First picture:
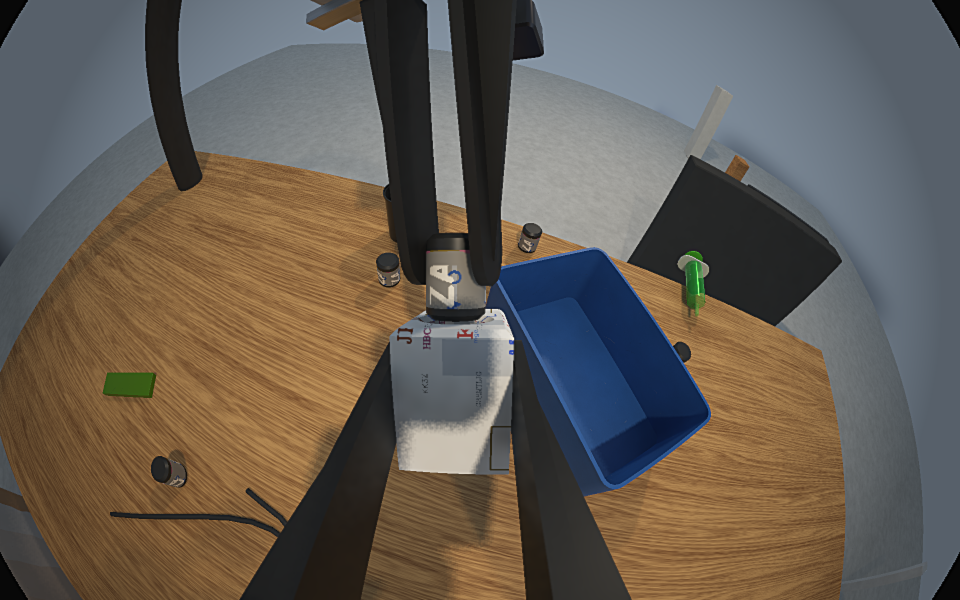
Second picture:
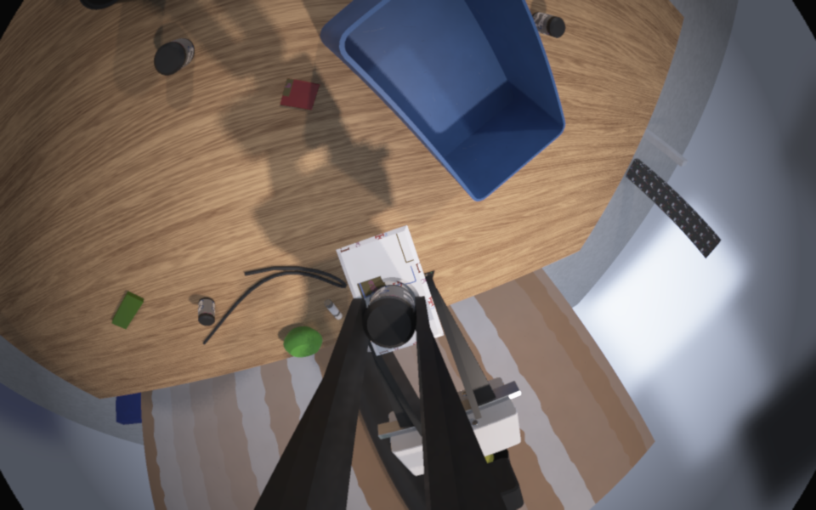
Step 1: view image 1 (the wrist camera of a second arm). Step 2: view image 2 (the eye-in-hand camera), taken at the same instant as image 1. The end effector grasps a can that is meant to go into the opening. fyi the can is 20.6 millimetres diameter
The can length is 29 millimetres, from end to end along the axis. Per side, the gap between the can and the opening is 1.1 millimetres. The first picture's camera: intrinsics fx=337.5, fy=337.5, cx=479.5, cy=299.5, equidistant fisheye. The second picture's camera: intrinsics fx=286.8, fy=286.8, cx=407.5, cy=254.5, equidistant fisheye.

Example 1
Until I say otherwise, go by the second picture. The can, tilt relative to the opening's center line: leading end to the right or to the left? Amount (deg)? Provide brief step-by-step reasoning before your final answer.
Leading end at (392, 305)
20 mm back along its center line: (390, 318)
If it were straight, that would be at (390, 318)
The difference has a component of 0.0 px to the right
At about 2.47 px/mm, that's 0.0 / 2.47 = 0.0 mm
Its rear end leans asin(0.0 / 20) = 0° that way
Answer: 0 deg

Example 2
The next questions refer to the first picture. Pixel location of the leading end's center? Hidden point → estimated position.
(455, 318)

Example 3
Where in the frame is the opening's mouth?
(455, 318)

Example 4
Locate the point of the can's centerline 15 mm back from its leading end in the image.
(455, 275)

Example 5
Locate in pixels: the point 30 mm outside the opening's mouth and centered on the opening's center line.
(456, 232)

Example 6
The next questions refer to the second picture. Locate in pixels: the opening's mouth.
(392, 304)

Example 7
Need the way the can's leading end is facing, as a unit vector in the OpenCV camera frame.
[0.00, -0.10, 0.99]

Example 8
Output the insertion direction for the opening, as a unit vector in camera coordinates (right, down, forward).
[0.00, -0.10, 0.99]

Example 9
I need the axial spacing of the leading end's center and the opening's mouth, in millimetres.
0.2

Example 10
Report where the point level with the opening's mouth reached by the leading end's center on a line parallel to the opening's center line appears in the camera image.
(392, 304)

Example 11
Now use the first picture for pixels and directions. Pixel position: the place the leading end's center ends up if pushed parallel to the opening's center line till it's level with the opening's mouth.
(455, 318)

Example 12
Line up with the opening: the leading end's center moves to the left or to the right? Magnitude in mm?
0.0 mm
